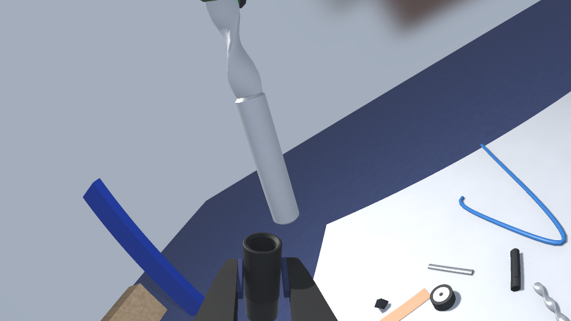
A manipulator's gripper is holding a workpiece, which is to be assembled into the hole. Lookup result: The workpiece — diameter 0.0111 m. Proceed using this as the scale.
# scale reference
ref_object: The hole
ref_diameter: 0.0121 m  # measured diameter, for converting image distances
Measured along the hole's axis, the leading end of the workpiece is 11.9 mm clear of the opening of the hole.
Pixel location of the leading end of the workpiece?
(286, 218)
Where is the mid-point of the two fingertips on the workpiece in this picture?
(221, 3)
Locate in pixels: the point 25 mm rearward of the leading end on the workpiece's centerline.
(270, 163)
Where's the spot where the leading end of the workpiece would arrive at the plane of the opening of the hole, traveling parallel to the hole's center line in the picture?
(285, 242)
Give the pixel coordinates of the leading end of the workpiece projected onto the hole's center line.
(262, 218)
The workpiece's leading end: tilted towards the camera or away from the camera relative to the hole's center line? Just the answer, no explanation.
Away
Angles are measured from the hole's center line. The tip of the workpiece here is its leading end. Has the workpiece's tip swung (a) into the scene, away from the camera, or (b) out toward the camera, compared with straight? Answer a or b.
a
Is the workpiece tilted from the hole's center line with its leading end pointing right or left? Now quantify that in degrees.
18 degrees right
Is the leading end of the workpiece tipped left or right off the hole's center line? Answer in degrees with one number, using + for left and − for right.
-18
